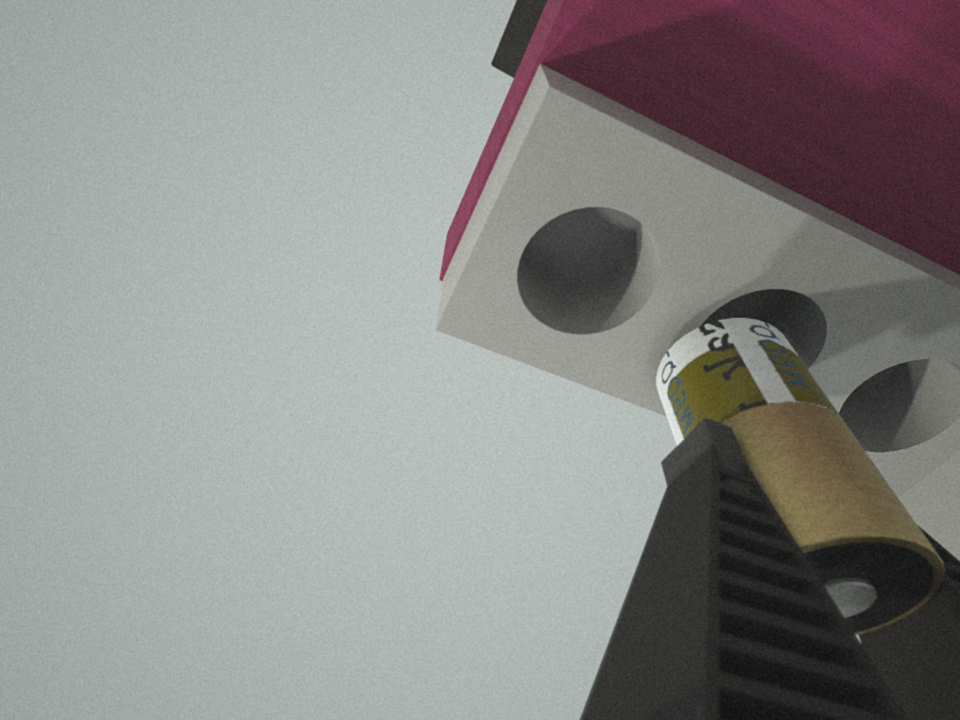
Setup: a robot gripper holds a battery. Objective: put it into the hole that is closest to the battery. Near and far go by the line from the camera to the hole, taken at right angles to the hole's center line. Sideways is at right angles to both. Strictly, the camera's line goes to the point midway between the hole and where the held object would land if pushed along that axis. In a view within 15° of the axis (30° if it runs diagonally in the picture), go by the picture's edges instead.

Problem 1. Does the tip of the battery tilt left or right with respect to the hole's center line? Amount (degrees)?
1° right

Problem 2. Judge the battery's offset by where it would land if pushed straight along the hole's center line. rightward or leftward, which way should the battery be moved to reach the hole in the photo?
rightward

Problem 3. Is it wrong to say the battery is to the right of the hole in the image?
Yes

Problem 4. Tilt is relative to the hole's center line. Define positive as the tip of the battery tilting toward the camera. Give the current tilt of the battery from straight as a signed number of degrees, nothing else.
2

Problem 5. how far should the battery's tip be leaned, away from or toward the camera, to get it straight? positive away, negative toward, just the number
+2°

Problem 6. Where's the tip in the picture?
(722, 371)

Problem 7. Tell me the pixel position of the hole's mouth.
(756, 346)

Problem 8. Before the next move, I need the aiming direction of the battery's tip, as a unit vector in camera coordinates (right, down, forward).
[0.02, -0.61, 0.79]

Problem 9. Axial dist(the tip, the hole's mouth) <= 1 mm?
No

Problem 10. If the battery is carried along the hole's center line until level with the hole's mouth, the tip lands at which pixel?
(716, 361)

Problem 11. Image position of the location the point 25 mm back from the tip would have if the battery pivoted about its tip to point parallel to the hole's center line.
(759, 439)
